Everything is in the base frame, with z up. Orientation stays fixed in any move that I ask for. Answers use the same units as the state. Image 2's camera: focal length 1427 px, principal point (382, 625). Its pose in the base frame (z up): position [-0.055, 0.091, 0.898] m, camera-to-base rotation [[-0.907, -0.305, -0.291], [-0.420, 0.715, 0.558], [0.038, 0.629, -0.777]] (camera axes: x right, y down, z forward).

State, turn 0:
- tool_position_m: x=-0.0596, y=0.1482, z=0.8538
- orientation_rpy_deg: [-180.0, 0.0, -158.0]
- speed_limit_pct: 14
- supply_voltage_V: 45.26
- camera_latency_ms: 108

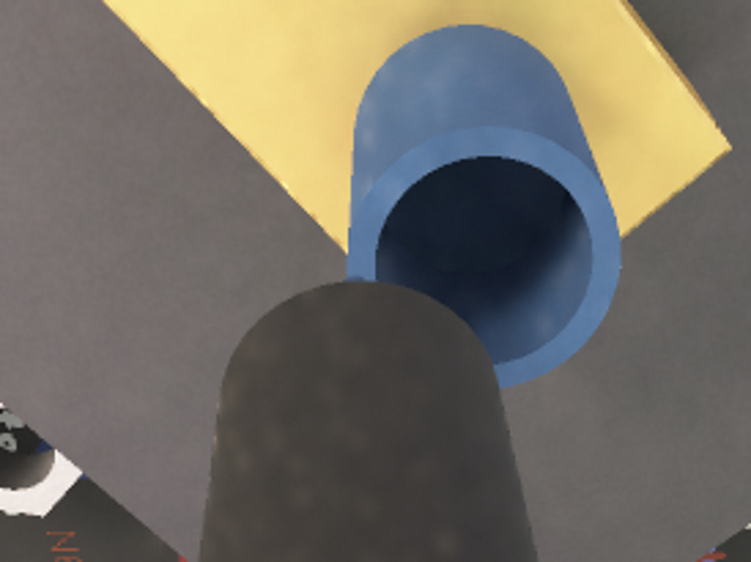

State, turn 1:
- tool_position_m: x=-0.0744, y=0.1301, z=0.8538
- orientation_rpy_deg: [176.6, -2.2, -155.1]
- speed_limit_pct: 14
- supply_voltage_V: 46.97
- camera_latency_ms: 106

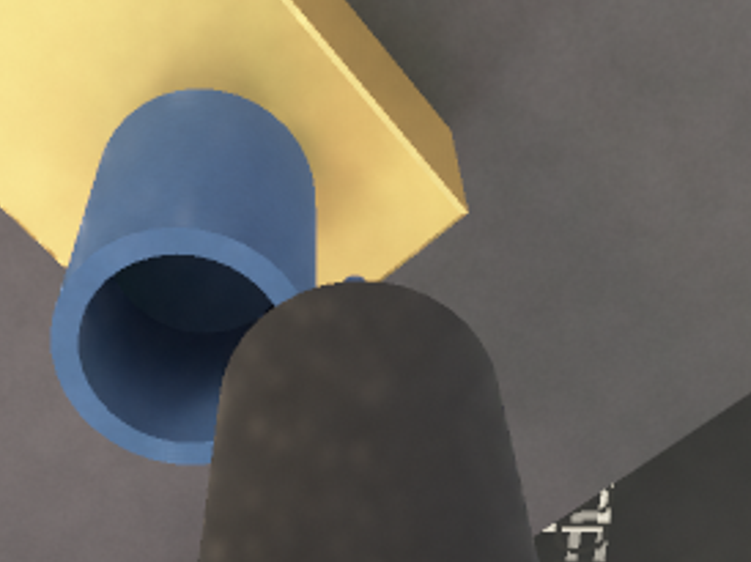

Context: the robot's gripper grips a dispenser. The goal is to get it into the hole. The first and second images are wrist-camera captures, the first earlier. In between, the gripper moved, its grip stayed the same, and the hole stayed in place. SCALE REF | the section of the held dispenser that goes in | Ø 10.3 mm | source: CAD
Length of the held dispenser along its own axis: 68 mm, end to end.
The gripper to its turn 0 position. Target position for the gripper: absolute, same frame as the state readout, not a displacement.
x=-0.0596, y=0.1482, z=0.8538
